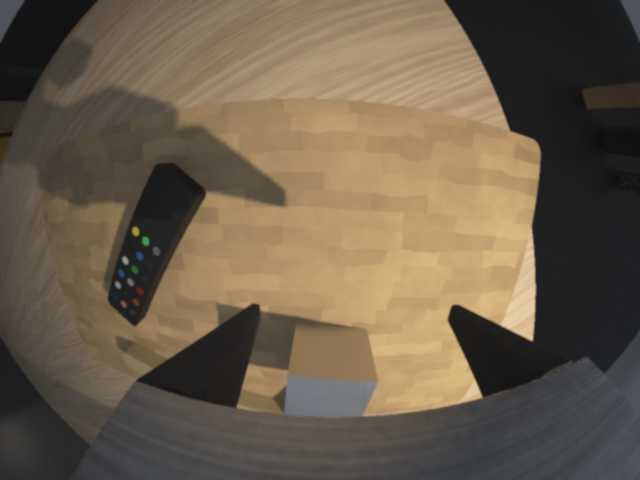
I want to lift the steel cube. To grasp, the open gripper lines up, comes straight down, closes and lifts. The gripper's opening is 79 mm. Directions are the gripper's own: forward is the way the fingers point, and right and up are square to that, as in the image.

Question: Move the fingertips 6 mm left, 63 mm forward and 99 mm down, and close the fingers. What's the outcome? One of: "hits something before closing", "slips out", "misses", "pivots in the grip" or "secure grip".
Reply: secure grip

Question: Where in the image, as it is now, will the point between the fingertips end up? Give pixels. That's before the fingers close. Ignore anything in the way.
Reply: (330, 369)

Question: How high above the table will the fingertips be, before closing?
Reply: 18 mm

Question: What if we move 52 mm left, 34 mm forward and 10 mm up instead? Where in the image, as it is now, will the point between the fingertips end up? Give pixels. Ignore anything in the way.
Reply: (251, 256)
